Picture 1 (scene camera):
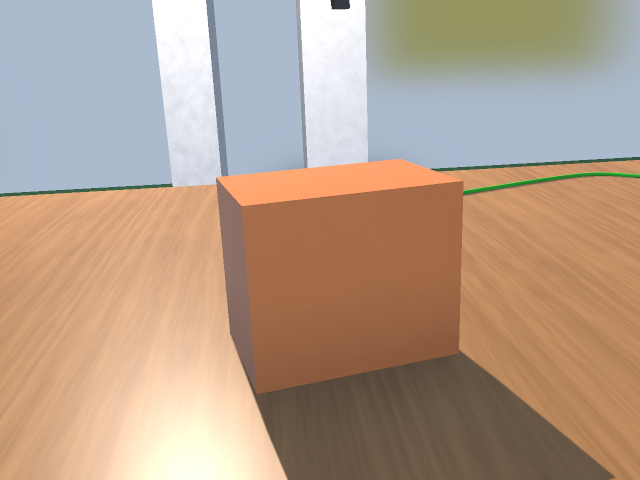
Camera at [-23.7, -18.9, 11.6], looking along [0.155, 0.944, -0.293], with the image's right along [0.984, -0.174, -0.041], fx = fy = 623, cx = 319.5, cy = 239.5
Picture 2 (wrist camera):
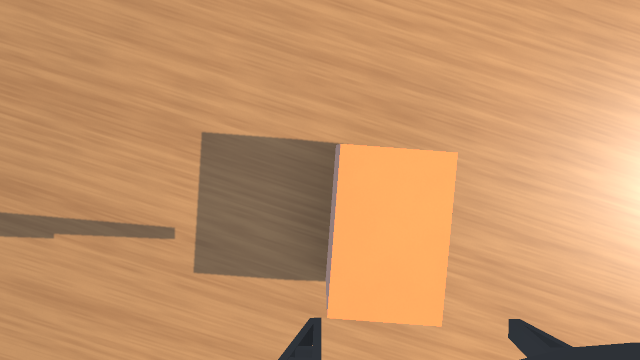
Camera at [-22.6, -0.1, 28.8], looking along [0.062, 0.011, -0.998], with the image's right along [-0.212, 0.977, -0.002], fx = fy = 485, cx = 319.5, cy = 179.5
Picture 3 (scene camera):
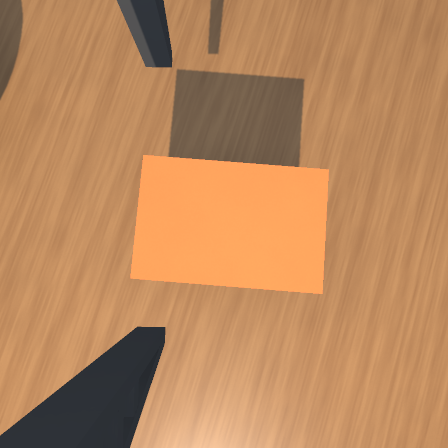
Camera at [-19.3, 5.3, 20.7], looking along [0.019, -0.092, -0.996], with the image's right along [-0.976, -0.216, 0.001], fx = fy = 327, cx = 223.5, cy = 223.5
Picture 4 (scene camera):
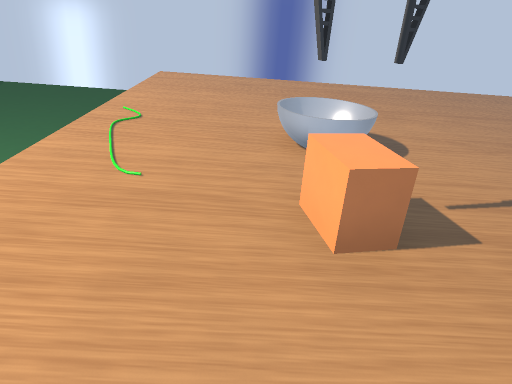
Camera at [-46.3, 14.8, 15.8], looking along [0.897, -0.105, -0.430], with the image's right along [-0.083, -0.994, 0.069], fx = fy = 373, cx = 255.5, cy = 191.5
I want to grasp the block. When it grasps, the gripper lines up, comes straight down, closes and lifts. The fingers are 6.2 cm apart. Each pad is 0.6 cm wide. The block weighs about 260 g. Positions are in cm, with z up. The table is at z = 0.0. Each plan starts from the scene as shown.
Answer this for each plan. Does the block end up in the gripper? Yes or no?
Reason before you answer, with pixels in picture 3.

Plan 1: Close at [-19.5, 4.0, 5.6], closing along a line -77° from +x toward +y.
Open fingertips: [232, 163] and [233, 297]
Their height above the table: 5.6 cm
Way in: clear.
The fingers overlap it by 1.2 cm from their tips.
Width at the pads: 5.3 cm
Once gripped, the pads press on it about 5° from head-on.
Weight: about 260 g
Center of mass: [229, 229], 0.2 cm horizontally from the middle of where it's gripped
The pads can hold that.
Answer: Yes

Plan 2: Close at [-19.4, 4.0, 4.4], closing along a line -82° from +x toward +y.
Open fingertips: [226, 291] and [234, 168]
Their height above the table: 4.4 cm
Way in: clear.
The fingers overlap it by 2.4 cm from their tips.
Width at the pads: 5.2 cm
Once gripped, the pads press on it head-on.
Weight: about 260 g
Center of mass: [229, 229], 0.1 cm horizontally from the middle of where it's gripped
The pads can hold that.
Answer: Yes

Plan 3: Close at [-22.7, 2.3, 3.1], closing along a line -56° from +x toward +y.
Open fingertips: [274, 160] and [318, 267]
Their height above the table: 3.1 cm
Way in: clear.
The fingers overlap it by 3.7 cm from their tips.
They meet a corner or a slope.
That's too steep for friction to hold.
Answer: No

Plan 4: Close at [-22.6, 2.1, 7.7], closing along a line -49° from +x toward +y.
Open fingertips: [281, 129] and [359, 263]
Their height above the table: 7.7 cm
Way in: clear.
Between the pads: nothing. They close 0.8 cm short of it.
Answer: No

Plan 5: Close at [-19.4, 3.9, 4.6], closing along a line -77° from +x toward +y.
Open fingertips: [230, 165] and [231, 291]
Their height above the table: 4.6 cm
Way in: clear.
The fingers overlap it by 2.2 cm from their tips.
Width at the pads: 5.3 cm
Once gripped, the pads press on it about 5° from head-on.
Weight: about 260 g
Center of mass: [229, 229], 0.1 cm horizontally from the middle of where it's gripped
The pads can hold that.
Answer: Yes

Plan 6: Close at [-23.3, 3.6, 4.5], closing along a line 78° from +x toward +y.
Open fingertips: [283, 296] and [332, 183]
Their height above the table: 4.5 cm
Way in: clear.
The fingers overlap it by 2.4 cm from their tips.
They meet a corner or a slope.
That's too steep for friction to hold.
Answer: No

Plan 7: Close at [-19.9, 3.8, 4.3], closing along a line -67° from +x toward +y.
Open fingertips: [229, 168] and [252, 289]
Their height above the table: 4.3 cm
Way in: clear.
The fingers overlap it by 2.6 cm from their tips.
Width at the pads: 5.6 cm
Once gripped, the pads press on it about 15° from head-on.
Weight: about 260 g
Center of mass: [229, 229], 0.5 cm horizontally from the middle of where it's gripped
The pads can hold that.
Answer: Yes

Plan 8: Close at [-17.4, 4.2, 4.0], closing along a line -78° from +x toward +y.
Open fingertips: [190, 287] and [193, 166]
Their height above the table: 4.0 cm
Way in: clear.
The fingers overlap it by 2.9 cm from their tips.
Width at the pads: 5.3 cm
Once gripped, the pads press on it head-on.
Weight: about 260 g
Center of mass: [229, 229], 1.9 cm horizontally from the middle of where it's gripped
The pads can hold that.
Answer: Yes
